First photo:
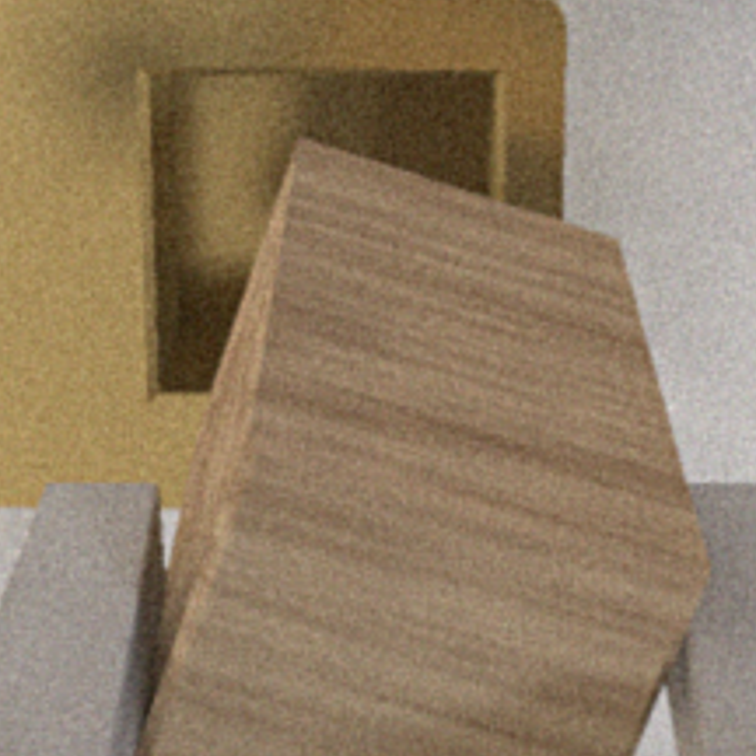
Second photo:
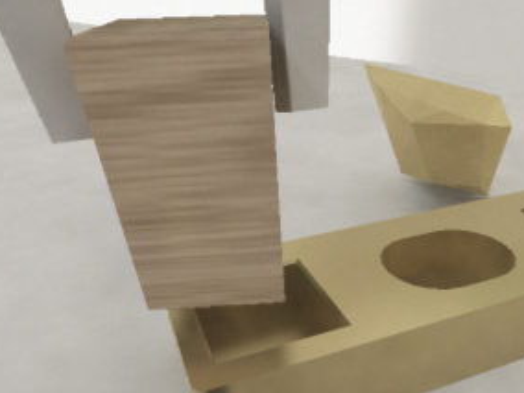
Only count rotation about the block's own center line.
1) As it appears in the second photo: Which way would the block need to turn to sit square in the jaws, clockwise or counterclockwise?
counterclockwise
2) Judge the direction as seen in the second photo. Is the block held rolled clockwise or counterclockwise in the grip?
clockwise
